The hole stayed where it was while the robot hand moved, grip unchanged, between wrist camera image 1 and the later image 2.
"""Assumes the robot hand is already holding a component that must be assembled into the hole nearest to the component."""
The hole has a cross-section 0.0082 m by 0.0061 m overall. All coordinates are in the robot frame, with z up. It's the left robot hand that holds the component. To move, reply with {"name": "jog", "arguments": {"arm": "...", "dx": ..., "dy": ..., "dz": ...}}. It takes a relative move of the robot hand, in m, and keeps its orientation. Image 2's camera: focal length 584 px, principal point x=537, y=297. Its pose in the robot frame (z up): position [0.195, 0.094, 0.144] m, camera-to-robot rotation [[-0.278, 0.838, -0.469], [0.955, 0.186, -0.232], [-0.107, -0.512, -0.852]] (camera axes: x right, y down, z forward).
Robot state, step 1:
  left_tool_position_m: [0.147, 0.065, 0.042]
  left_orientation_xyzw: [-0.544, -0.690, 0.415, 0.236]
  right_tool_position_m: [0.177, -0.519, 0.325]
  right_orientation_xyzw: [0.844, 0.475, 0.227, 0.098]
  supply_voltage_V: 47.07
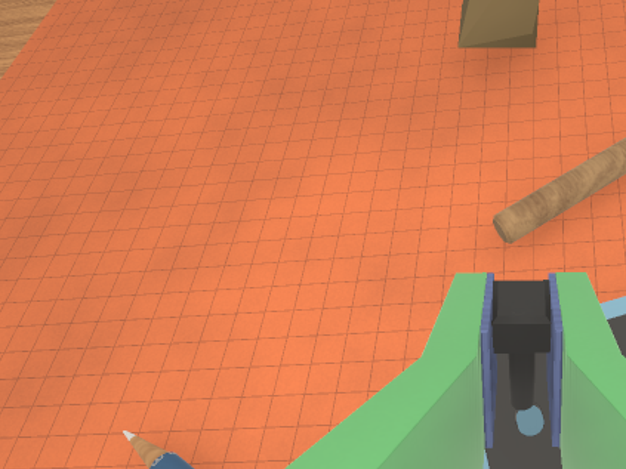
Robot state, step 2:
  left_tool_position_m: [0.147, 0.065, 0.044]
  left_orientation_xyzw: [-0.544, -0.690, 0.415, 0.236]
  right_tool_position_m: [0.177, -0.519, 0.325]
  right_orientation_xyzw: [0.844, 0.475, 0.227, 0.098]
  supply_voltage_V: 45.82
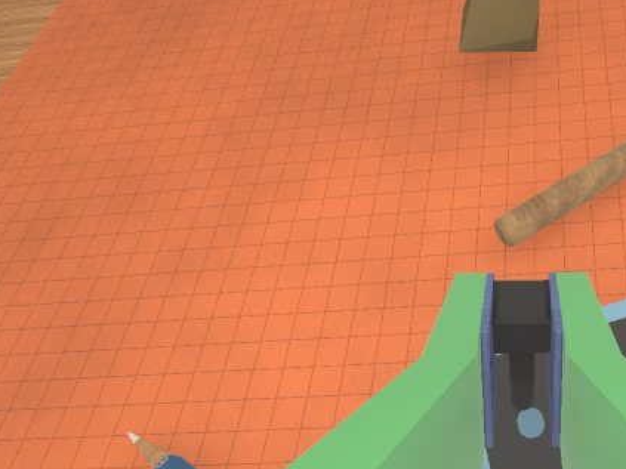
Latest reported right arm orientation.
[0.844, 0.475, 0.227, 0.098]
